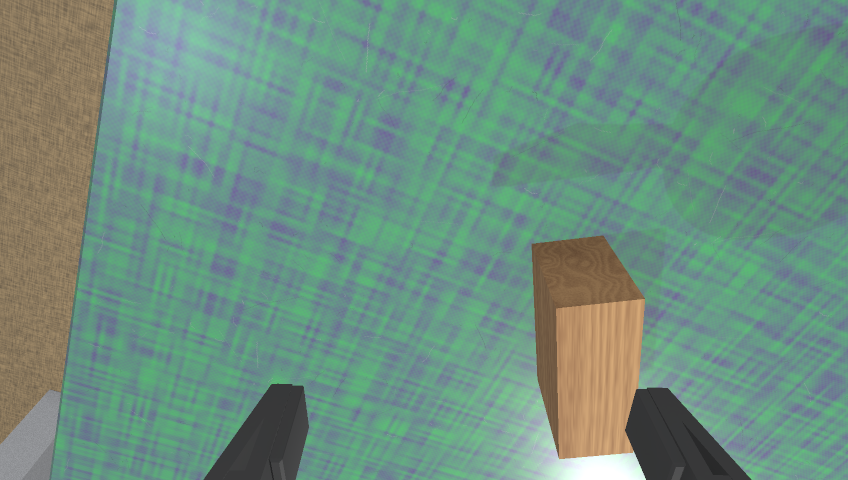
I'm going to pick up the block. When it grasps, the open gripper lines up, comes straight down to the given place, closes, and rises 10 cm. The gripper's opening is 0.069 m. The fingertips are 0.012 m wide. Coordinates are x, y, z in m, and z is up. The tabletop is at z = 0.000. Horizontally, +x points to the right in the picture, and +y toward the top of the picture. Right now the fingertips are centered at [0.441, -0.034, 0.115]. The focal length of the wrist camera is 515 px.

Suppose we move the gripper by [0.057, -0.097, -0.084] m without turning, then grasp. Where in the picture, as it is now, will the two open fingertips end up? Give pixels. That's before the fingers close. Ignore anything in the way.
[496, 424] and [651, 425]

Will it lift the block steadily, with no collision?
Yes.

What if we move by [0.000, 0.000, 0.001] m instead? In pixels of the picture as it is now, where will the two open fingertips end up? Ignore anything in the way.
[306, 407] and [630, 411]

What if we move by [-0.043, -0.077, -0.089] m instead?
[268, 382] and [427, 383]

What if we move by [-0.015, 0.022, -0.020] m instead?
[247, 269] and [548, 272]

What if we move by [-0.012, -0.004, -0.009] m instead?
[266, 391] and [562, 394]

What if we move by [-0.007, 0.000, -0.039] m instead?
[311, 300] and [556, 303]

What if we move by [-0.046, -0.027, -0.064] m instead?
[221, 324] and [419, 326]
